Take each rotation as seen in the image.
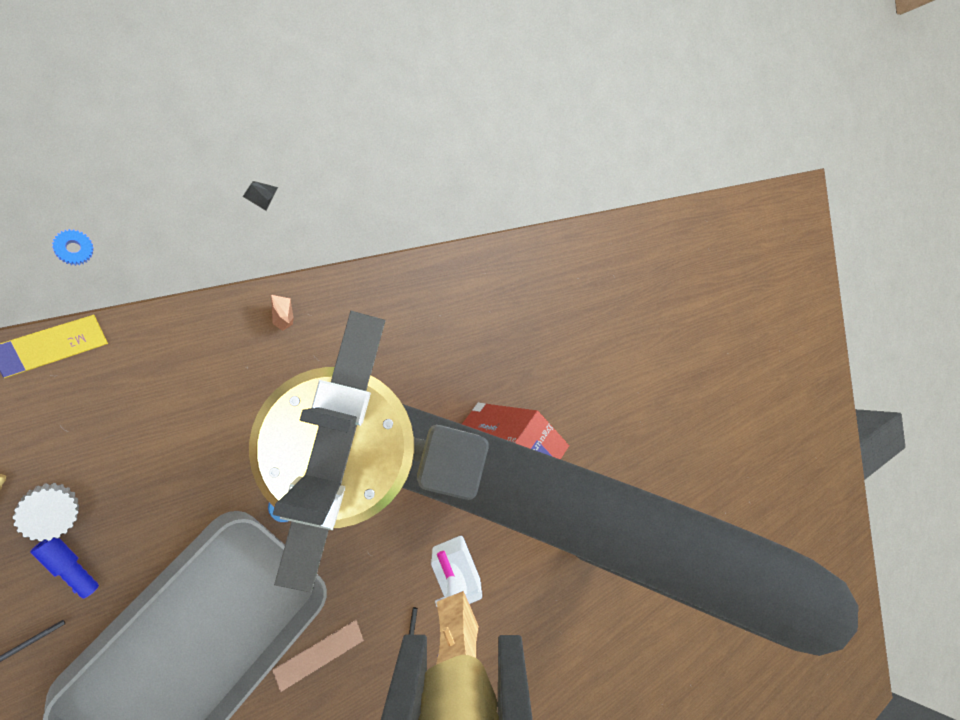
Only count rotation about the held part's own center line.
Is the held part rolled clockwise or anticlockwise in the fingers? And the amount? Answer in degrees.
anticlockwise, 22°

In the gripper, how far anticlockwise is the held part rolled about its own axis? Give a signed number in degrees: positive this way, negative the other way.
+22
